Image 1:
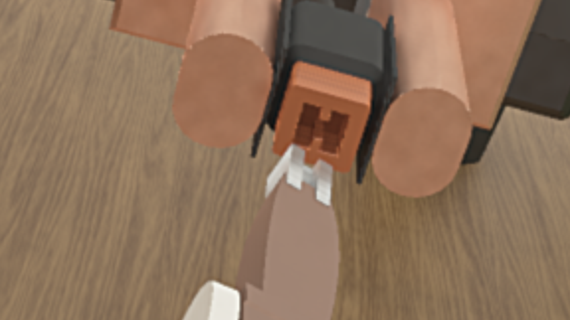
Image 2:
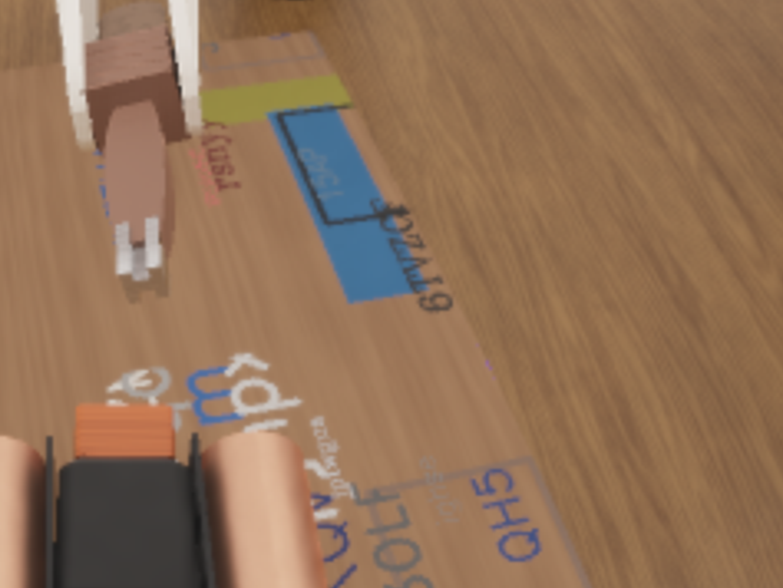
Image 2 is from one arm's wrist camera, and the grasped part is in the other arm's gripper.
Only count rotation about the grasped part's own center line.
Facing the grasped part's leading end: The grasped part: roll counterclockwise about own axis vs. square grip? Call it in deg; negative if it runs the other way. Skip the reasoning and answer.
7
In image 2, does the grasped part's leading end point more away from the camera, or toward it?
Toward
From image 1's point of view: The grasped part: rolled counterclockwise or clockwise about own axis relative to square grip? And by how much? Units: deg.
7 degrees clockwise
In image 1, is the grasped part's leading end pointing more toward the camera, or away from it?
Away
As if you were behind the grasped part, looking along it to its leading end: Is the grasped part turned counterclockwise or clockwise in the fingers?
Clockwise
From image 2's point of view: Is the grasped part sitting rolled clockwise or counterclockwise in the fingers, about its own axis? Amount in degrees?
7 degrees counterclockwise
